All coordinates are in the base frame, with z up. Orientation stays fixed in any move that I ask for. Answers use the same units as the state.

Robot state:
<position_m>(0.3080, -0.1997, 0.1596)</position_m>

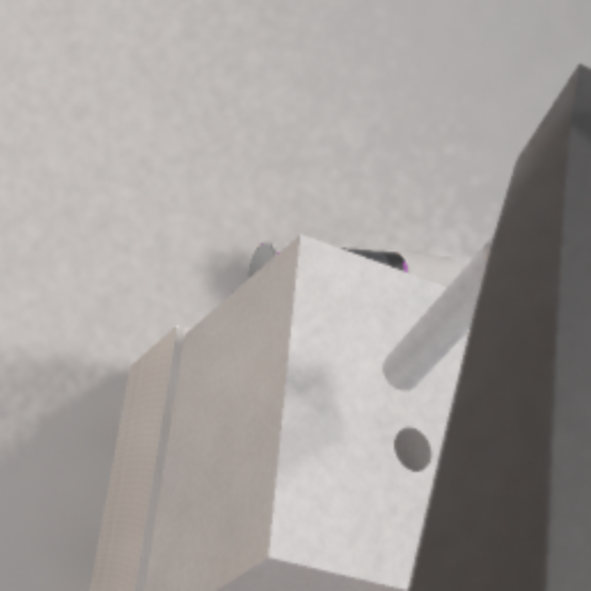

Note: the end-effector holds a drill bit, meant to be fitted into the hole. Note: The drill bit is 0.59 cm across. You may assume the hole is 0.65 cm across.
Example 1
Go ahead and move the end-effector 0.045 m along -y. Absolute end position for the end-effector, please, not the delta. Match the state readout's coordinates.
(0.3080, -0.2447, 0.1596)
